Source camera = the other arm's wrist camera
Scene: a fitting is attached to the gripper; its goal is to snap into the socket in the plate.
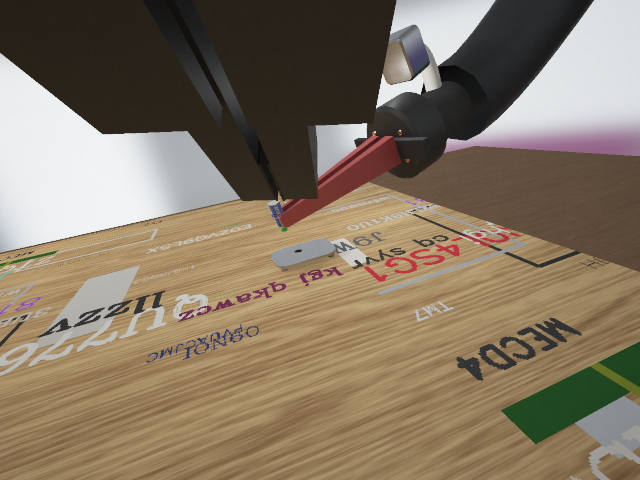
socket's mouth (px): (298, 251)
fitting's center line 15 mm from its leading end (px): (278, 214)
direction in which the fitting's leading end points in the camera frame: [0.26, 0.79, 0.56]
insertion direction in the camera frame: [0.15, 0.91, 0.38]
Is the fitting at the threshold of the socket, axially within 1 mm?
no
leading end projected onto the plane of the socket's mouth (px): (289, 251)
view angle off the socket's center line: 66°
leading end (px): (284, 230)
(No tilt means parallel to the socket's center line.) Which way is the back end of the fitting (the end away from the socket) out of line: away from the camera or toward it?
Toward it
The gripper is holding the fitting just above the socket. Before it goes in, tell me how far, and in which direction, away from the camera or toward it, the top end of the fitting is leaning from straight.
11 degrees, toward the camera
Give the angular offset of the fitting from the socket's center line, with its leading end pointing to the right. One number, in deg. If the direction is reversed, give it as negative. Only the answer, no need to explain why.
8
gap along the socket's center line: 19.6 mm
